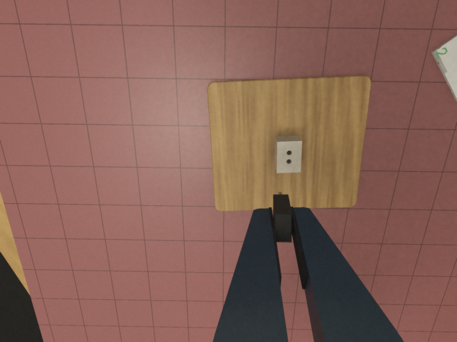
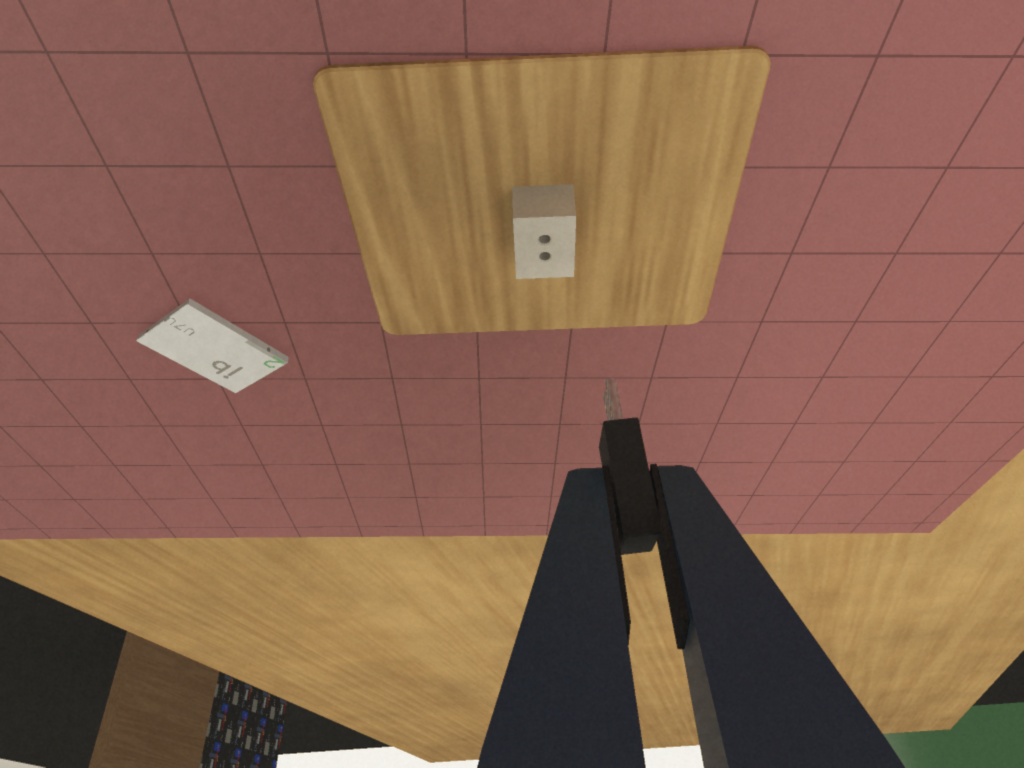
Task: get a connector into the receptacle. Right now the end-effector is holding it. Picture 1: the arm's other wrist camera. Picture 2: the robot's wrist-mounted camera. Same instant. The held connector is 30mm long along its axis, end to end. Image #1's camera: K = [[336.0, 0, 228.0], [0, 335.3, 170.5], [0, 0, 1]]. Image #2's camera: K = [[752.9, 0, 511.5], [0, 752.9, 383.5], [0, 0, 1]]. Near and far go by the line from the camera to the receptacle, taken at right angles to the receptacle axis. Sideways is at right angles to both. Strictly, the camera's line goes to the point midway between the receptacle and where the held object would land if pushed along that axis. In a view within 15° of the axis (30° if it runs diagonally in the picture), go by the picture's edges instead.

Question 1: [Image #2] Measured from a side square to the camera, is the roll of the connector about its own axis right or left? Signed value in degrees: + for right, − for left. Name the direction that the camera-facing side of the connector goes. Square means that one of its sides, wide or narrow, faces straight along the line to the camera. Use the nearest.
9

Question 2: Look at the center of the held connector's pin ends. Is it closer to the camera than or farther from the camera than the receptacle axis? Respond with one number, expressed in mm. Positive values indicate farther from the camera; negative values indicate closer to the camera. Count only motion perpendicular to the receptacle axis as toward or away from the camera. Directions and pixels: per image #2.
-3.2

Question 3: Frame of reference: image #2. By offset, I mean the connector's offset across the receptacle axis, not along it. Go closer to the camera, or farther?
Farther.

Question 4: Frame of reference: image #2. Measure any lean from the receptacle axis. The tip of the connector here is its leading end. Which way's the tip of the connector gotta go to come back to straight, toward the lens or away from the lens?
Away

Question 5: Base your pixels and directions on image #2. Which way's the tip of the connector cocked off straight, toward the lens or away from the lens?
Toward
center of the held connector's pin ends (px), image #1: (279, 199)
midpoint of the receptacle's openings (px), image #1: (289, 157)
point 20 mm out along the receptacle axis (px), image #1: (295, 172)
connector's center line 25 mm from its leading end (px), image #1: (282, 222)
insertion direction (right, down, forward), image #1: [0.01, -0.40, 0.92]
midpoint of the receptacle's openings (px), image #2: (544, 248)
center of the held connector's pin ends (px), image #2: (609, 386)
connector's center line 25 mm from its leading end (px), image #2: (633, 518)
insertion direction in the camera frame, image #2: [-0.01, -0.81, 0.58]
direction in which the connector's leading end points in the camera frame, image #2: [-0.11, -0.88, 0.46]
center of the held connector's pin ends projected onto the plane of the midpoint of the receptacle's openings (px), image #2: (592, 233)
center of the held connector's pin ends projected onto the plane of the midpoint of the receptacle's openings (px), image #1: (270, 164)
